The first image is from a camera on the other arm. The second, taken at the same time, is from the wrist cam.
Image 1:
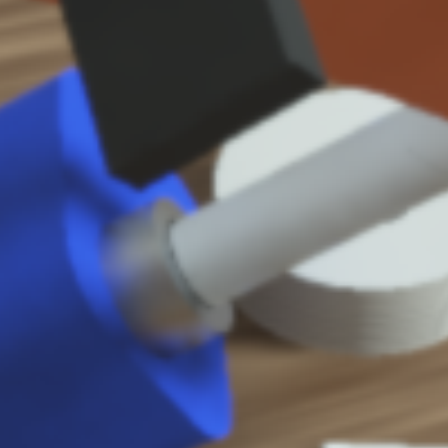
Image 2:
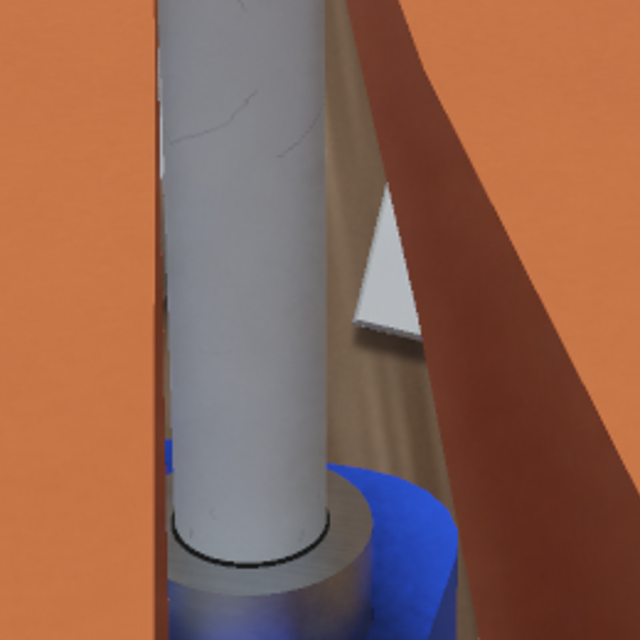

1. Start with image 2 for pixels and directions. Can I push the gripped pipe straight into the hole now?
Yes. It's lined up and straight, so push it straight in.
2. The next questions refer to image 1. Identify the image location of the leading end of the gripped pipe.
(195, 264)
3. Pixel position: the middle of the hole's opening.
(193, 264)
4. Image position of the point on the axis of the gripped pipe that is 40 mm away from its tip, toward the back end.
(436, 143)
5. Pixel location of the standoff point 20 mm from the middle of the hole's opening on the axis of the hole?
(311, 205)
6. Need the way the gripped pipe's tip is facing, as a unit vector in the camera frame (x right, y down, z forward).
[-0.83, 0.43, 0.35]
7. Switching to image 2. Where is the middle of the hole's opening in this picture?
(250, 520)
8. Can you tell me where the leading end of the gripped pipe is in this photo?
(250, 516)
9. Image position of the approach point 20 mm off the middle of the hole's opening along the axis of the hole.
(247, 321)
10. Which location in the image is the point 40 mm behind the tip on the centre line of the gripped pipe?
(243, 104)
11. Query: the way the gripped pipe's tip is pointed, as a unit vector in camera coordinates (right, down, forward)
[0.01, 0.95, 0.31]
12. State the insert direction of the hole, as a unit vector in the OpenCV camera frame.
[0.01, 0.95, 0.30]
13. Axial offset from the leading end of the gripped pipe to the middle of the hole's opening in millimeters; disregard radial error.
0 mm
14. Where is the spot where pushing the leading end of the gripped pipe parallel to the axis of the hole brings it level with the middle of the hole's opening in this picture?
(250, 518)
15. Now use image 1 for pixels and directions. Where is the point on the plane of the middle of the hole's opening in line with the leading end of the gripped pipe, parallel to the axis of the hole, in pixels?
(194, 264)
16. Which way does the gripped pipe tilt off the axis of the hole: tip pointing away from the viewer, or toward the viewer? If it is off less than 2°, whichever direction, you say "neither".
neither
